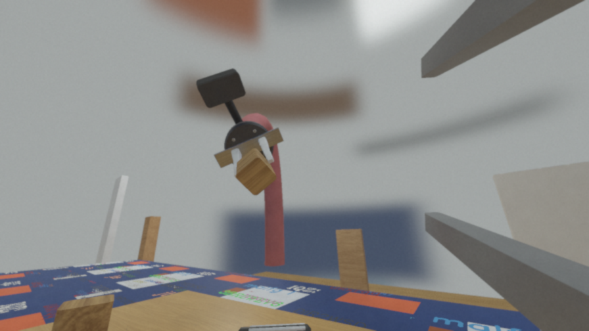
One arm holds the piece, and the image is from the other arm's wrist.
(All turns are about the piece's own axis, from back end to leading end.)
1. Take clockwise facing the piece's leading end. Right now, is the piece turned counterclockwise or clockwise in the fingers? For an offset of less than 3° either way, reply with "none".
counterclockwise
